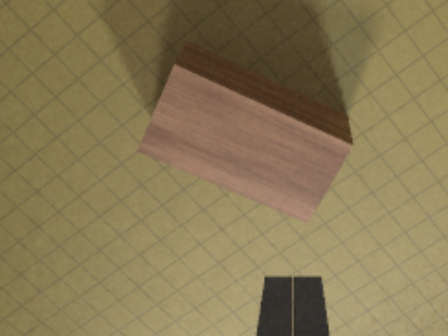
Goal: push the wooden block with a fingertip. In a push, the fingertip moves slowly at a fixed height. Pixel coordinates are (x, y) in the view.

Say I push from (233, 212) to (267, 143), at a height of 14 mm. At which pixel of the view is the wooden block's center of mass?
(247, 132)

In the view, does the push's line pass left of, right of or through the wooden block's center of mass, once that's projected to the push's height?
Right of it

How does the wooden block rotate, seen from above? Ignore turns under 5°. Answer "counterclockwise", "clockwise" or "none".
counterclockwise
